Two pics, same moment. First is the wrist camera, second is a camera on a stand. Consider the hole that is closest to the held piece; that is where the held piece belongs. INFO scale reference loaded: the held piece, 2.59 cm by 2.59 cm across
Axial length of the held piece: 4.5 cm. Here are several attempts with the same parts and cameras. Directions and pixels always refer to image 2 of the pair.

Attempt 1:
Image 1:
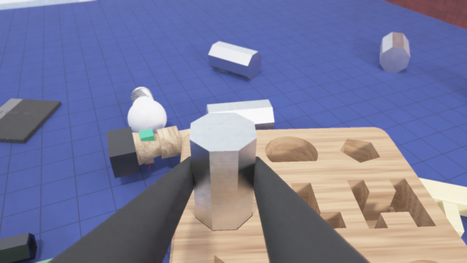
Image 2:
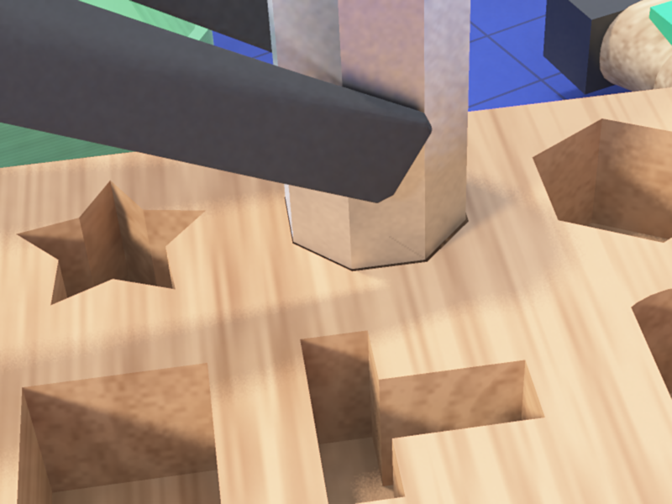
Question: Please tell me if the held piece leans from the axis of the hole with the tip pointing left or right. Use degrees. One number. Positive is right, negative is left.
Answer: 0
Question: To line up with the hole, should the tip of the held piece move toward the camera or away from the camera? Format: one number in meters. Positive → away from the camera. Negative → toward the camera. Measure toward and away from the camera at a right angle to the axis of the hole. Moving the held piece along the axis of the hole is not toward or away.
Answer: 0.000
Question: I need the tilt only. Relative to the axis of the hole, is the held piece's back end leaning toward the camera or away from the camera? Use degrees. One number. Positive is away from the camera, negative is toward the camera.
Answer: 0
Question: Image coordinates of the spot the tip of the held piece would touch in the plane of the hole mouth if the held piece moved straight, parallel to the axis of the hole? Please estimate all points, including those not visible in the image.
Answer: (374, 208)

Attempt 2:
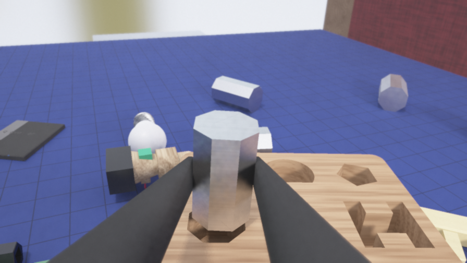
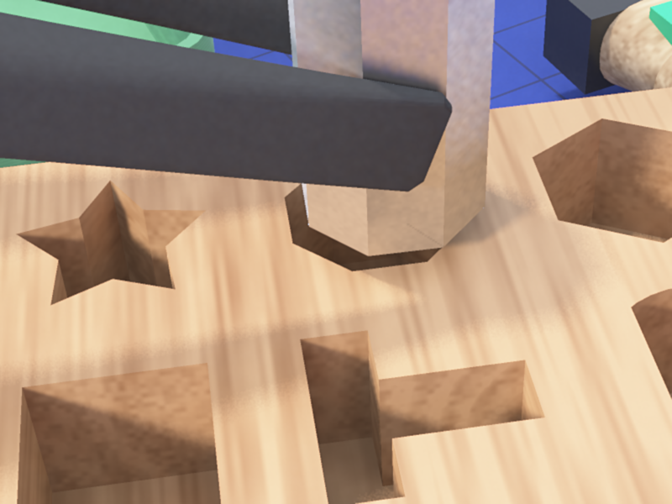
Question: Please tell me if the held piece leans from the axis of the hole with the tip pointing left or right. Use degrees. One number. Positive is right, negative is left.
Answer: 0
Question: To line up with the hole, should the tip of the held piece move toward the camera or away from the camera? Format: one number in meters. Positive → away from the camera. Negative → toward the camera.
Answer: 0.002
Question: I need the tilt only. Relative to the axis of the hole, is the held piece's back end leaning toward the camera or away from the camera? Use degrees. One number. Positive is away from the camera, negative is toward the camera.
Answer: -2
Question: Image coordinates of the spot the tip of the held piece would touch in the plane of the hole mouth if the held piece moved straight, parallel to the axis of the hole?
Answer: (392, 215)

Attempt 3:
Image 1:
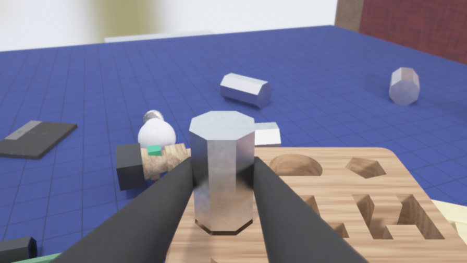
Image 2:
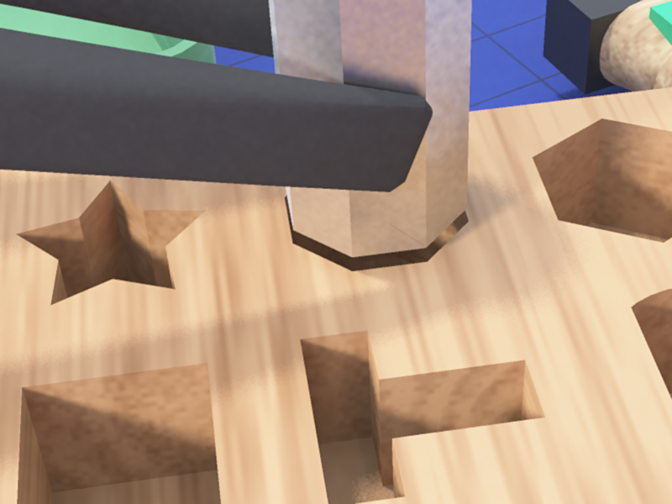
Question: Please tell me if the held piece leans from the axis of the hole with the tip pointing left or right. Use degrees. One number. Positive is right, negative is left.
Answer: 0
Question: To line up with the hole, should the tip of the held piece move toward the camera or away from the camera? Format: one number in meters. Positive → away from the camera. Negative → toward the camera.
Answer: 0.000
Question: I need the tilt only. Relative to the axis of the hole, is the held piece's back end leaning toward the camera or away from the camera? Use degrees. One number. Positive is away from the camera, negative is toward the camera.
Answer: 0
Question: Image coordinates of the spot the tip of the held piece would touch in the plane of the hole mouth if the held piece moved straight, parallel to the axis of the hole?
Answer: (375, 209)
